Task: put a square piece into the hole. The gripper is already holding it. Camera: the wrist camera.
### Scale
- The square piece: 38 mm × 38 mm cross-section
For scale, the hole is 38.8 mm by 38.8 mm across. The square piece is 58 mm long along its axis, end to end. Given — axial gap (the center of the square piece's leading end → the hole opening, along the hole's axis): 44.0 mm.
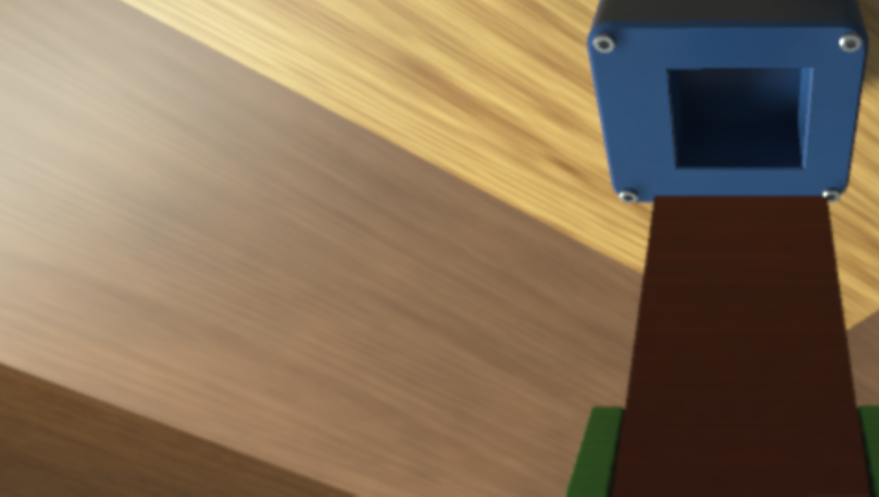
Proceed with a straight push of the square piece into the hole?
Yes. It's lined up and straight, so push it straight in.

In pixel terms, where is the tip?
(740, 249)

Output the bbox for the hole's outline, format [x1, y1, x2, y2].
[668, 69, 810, 168]

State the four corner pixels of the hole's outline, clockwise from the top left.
(668, 69), (810, 69), (802, 168), (677, 168)

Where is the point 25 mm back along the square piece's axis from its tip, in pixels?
(741, 350)

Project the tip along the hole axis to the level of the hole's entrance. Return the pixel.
(740, 121)

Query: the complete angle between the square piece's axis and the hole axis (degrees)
0.2
